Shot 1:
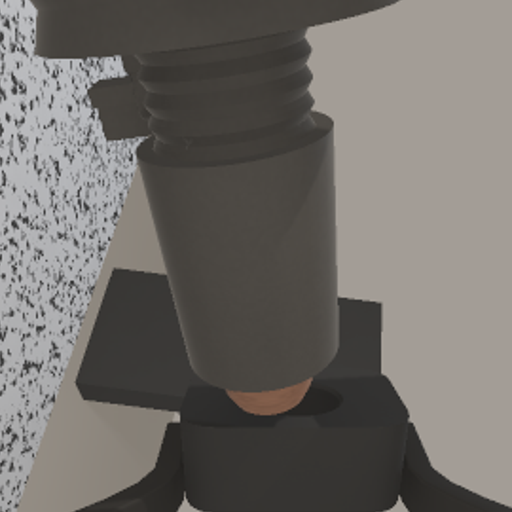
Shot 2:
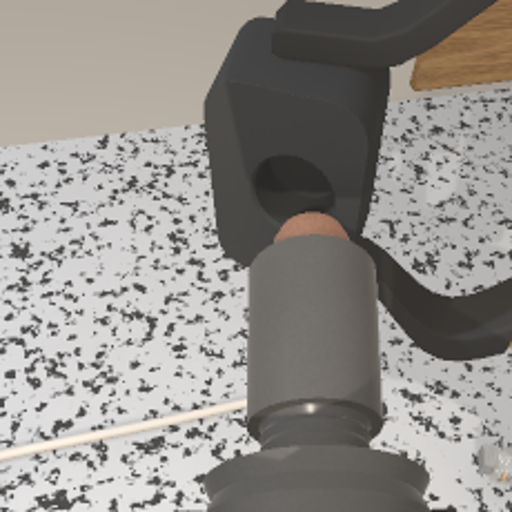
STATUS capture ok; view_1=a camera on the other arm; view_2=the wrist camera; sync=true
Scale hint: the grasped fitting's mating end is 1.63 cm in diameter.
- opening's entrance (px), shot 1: [296, 397]
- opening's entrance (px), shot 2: [293, 197]
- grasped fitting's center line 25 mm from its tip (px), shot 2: [313, 340]
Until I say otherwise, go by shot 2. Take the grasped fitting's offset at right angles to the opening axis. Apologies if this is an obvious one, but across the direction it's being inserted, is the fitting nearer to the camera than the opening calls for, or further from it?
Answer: further
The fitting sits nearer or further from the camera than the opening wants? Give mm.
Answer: Further, 4.1 mm.
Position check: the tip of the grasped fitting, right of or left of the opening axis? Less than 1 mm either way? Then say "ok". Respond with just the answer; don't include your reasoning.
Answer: right
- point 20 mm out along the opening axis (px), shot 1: [299, 297]
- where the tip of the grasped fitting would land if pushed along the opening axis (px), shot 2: [315, 224]
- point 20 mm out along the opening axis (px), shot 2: [264, 269]
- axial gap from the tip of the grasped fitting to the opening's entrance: 3.3 mm
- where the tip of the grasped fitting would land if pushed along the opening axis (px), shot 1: [269, 407]
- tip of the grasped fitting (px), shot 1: [269, 391]
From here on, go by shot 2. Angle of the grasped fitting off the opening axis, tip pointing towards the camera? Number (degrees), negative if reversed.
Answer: 2.2
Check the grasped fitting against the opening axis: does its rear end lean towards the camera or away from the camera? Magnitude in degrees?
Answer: 2.2 deg away
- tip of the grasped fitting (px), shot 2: [311, 236]
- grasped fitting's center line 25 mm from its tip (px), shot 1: [252, 269]
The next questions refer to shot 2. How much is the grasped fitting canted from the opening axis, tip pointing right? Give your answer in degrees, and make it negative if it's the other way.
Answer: -17.9
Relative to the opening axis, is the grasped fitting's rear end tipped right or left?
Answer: right
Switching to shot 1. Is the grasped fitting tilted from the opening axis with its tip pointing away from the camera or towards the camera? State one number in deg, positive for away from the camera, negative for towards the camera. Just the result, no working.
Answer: 17.1
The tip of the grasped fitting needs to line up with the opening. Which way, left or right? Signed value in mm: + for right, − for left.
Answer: 5.4
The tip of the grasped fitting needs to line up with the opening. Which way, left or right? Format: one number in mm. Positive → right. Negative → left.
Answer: 5.4
